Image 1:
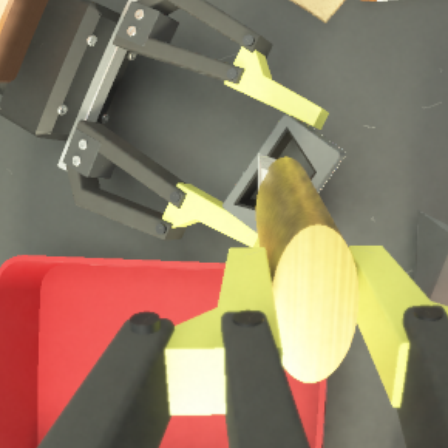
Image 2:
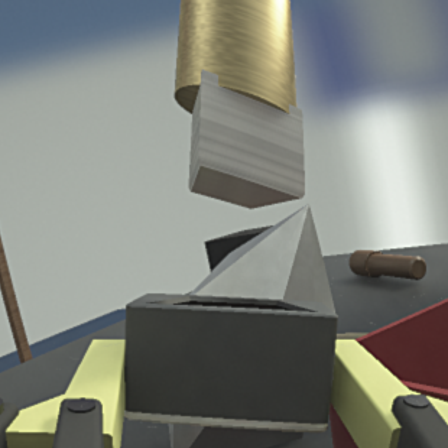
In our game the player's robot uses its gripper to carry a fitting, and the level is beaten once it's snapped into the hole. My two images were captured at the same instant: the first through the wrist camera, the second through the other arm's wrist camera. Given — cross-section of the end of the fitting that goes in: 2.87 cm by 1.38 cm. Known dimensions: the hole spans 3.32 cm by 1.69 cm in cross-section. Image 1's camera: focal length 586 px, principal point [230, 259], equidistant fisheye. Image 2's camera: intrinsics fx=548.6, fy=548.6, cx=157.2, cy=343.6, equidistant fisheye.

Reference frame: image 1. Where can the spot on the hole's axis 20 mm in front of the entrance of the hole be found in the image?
[268, 184]
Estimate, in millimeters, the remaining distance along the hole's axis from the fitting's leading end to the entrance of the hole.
24.8 mm
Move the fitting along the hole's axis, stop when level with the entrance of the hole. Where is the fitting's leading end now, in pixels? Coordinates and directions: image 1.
[292, 189]
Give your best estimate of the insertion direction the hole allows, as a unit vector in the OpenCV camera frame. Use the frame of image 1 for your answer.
[0.27, -0.19, 0.94]
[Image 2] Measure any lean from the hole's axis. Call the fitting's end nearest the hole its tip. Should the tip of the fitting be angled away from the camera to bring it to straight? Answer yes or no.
yes
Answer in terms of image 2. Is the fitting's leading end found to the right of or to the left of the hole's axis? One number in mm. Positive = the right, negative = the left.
+0.1
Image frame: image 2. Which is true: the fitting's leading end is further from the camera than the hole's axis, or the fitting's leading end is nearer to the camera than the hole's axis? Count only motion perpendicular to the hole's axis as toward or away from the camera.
further
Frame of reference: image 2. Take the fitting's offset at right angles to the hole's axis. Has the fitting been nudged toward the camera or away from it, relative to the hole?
Away from it
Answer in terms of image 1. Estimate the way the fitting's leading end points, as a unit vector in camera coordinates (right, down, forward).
[0.00, -0.36, 0.93]
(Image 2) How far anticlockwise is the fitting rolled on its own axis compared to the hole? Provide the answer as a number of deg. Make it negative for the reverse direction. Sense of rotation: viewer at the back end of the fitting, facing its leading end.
+34
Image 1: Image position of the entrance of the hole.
[279, 180]
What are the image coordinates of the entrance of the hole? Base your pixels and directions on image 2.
[232, 302]
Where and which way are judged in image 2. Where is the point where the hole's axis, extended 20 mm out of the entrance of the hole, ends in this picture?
[236, 211]
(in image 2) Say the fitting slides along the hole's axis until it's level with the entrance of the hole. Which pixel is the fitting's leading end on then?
[233, 299]
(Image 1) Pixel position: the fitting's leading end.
[279, 194]
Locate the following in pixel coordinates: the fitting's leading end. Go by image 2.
[237, 191]
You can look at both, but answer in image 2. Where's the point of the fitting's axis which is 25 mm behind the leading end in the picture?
[238, 100]
